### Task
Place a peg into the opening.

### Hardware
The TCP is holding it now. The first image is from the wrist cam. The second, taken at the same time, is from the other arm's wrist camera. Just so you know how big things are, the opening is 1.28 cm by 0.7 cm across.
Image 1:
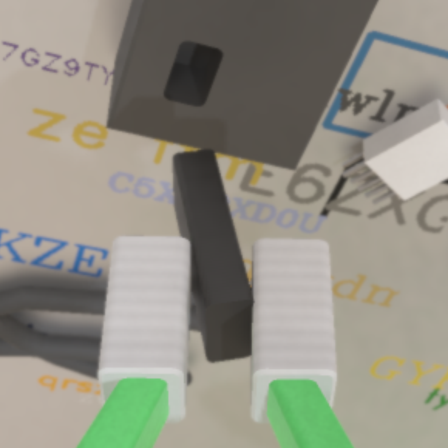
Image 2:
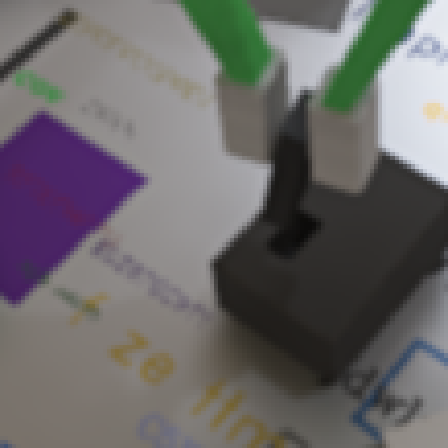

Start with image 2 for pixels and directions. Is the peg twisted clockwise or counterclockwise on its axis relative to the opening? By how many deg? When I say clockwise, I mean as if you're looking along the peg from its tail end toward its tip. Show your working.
Across its tip, its midline runs from [269, 197] to [298, 209]
Matched to the opening, that would run from [271, 194] to [296, 212]
So it's rolled about 16° counterclockwise
Answer: Counterclockwise, 16°
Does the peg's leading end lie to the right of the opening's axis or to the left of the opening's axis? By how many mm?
Left, 1.6 mm
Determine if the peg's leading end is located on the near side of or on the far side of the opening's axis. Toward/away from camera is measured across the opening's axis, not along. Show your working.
Image 2: tip at [283, 203], opening at [294, 234]
Image 1: tip at [194, 181], opening at [192, 74]
Let g be the gap along the axis, d the offset away from image 2's camera, and s the offset to the right in image 2
s ≈ -1.6 mm
In image 2 it looks 6.6 mm out along the axis: 0.57 g + 0.82 d = 6.6
In image 1 it looks 15.8 mm out along the axis: 0.65 g - 0.66 d - 0.39 s = 15.8
Solving: g = 18.5 mm, d = -4.8 mm
Answer: Near side
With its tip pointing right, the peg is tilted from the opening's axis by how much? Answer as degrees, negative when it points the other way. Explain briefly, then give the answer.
Tip at [283, 203]
20 mm back along its center line: [298, 145]
If it were straight, that would be at [277, 143]
The difference has a component of 20.2 px right
At about 5.12 px/mm, that's 20.2 / 5.12 = 3.9 mm
Its tail end leans asin(3.9 / 20) = 11° that way, so its tip points left
Answer: -11
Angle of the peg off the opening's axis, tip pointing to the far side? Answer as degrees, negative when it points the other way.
2
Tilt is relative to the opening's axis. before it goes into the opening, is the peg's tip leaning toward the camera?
no
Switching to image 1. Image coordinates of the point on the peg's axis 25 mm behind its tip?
[223, 305]
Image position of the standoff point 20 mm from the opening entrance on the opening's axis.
[187, 164]
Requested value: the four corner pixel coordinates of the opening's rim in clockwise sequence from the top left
[181, 38], [225, 50], [203, 108], [161, 98]
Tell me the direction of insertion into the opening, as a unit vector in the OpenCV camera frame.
[-0.04, -0.75, 0.66]
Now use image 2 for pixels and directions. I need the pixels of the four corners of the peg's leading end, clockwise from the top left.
[281, 175], [309, 187], [286, 231], [257, 218]
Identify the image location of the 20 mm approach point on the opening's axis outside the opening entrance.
[289, 179]
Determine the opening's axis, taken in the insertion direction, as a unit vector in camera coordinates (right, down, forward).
[0.04, 0.67, 0.74]
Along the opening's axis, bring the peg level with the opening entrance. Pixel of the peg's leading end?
[289, 253]
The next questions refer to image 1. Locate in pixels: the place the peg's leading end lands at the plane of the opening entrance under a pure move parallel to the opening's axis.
[198, 98]
